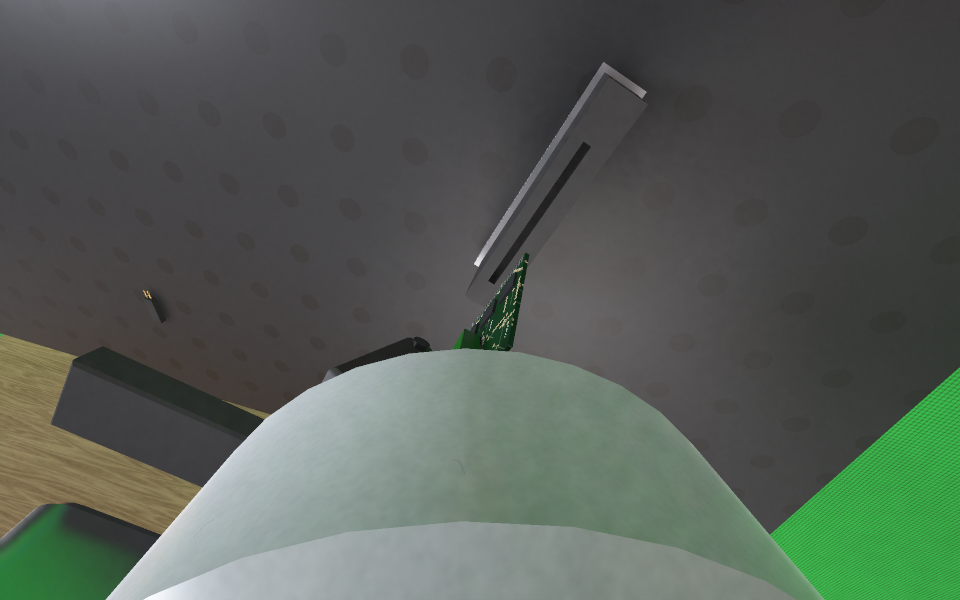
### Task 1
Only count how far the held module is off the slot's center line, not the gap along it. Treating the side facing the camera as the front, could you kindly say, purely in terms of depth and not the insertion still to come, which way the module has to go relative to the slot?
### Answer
Toward the front
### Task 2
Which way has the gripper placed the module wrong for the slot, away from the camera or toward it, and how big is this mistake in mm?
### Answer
Away from the camera, 35 mm.
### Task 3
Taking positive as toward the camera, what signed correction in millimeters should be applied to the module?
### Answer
+35 mm
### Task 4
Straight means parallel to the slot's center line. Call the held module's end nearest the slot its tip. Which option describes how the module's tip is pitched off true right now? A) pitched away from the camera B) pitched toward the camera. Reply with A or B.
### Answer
B
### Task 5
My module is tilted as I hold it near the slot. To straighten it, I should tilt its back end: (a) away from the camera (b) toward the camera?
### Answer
b
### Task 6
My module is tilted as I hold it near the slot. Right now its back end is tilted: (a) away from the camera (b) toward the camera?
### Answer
a
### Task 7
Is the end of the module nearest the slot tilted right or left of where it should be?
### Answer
left
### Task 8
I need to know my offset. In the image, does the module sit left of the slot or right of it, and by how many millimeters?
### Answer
Left of it, 7 mm
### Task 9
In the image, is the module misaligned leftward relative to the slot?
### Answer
Yes
